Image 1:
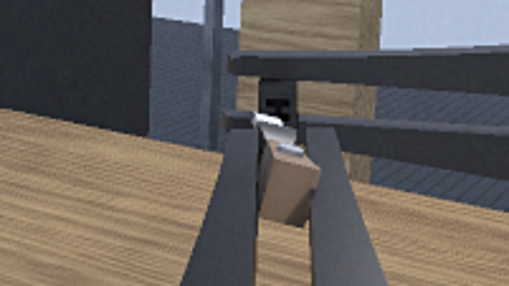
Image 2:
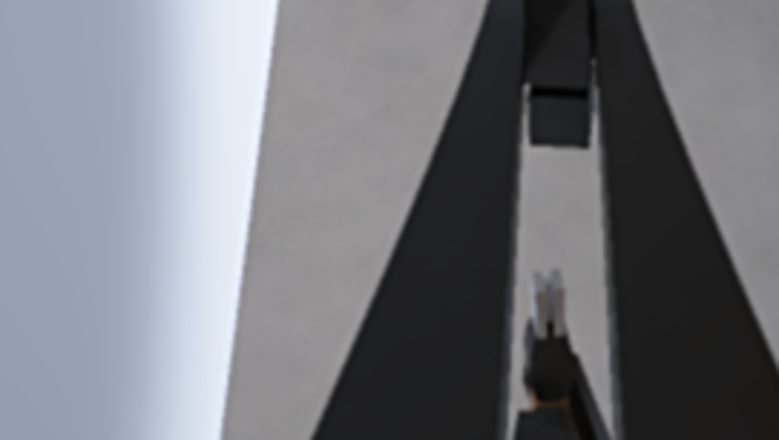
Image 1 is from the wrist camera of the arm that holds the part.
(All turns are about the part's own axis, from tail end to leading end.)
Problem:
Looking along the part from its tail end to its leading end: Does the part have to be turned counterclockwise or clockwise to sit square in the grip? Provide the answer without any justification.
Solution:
Counterclockwise
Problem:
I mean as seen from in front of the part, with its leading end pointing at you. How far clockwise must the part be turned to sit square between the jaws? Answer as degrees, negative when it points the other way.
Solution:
16
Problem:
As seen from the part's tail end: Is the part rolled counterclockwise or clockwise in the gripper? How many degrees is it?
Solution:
16° clockwise
